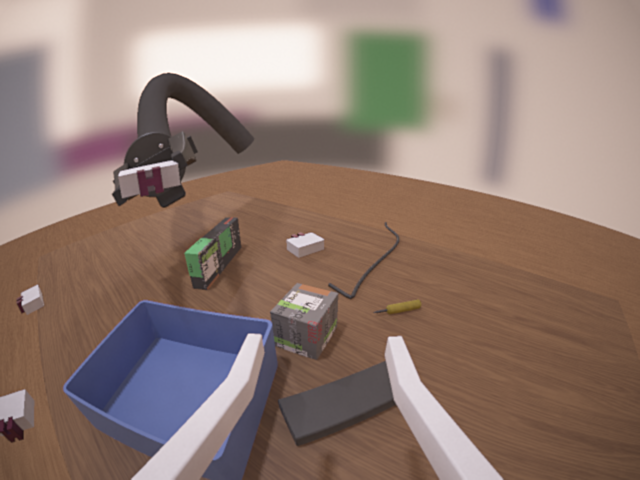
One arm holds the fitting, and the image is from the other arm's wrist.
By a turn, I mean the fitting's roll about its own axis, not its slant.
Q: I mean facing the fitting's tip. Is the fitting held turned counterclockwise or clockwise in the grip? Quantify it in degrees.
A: clockwise, 19 deg

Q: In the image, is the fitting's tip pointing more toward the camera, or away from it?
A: toward
